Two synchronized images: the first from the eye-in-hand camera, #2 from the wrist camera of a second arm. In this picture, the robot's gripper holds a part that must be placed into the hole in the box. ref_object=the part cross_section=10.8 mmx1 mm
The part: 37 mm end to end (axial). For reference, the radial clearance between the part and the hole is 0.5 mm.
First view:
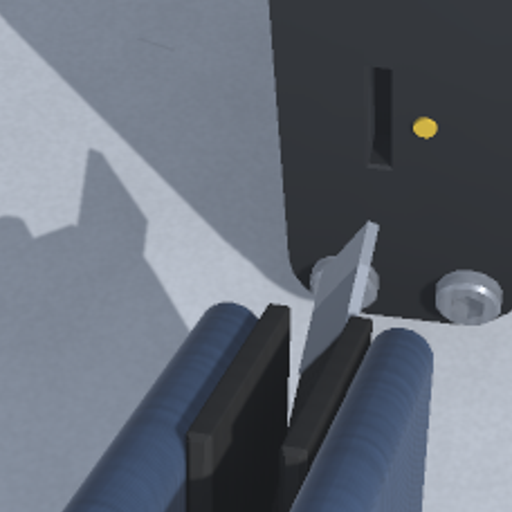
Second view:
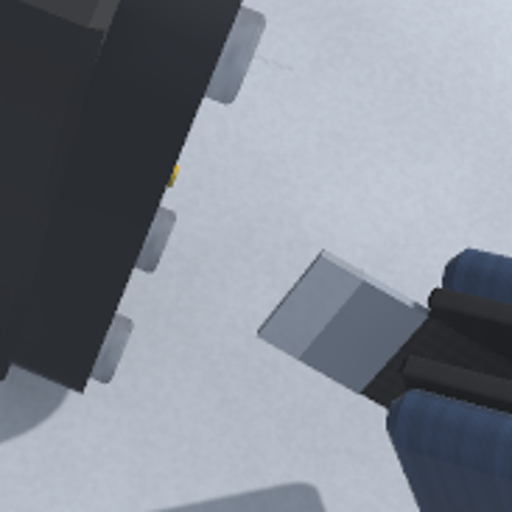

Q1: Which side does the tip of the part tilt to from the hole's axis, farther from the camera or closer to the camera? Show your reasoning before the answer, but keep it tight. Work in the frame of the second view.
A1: Tip at (289, 293)
10 mm back along its center line: (393, 352)
If it were straight, that would be at (402, 340)
The difference has a component of 2.3 px farther from the camera
At about 1.86 px/mm, that's 2.3 / 1.86 = 1.2 mm
Its tail end leans asin(1.2 / 10) = 7° that way, so its tip points closer to the camera
Final answer: closer

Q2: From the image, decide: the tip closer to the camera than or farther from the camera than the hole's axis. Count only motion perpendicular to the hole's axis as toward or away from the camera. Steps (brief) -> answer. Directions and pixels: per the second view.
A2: The second view: tip at (289, 293), hole at (155, 214)
The first view: tip at (349, 249), hole at (378, 120)
Let g be the gap along the axis, d the offset away from the second view's camera, and s the offset downward in the second view
s ≈ 1.8 mm
In the second view it looks 12.7 mm out along the axis: 1.0 g = 12.7
In the first view it looks 10.9 mm out along the axis: 0.73 g + 0.57 d + 0.39 s = 10.9
Solving: g = 12.7 mm, d = 1.6 mm
Final answer: farther

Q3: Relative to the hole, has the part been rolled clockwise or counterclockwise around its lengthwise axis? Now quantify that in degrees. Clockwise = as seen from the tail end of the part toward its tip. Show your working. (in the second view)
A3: Across its tip, its midline runs from (257, 332) to (322, 252)
Matched to the hole, that would run from (264, 312) to (315, 272)
So it's rolled about 24° clockwise
Final answer: clockwise, 24°

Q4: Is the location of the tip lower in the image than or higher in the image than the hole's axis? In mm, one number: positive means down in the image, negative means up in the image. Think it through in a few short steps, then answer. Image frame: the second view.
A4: Tip at (289, 293), hole at (155, 214)
Gap along the axis ≈ 12.7 mm
Pushed straight in, it lands at (147, 234)
Its miss has a component of 21.3 px down in the image
Scale that way ≈ 11.93 px/mm
Offset = 21.3 / 11.93 = 1.8 mm
Final answer: 1.8

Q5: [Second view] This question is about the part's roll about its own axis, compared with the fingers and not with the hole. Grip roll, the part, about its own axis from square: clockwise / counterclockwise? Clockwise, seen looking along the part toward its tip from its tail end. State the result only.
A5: clockwise

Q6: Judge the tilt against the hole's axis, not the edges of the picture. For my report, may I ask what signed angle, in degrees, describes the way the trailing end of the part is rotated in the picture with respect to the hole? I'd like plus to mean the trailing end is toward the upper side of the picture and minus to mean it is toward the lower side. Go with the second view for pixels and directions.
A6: -7°

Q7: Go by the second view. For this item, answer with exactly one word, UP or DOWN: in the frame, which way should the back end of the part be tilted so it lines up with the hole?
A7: UP
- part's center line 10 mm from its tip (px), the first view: (325, 353)
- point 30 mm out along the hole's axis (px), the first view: (327, 400)
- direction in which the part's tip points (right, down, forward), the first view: [0.14, -0.92, 0.37]
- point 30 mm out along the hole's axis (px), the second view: (499, 356)
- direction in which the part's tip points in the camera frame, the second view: [-0.87, -0.50, 0.00]
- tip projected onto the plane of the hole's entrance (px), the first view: (370, 138)

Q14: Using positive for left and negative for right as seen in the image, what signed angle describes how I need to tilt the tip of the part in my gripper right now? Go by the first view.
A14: 2°
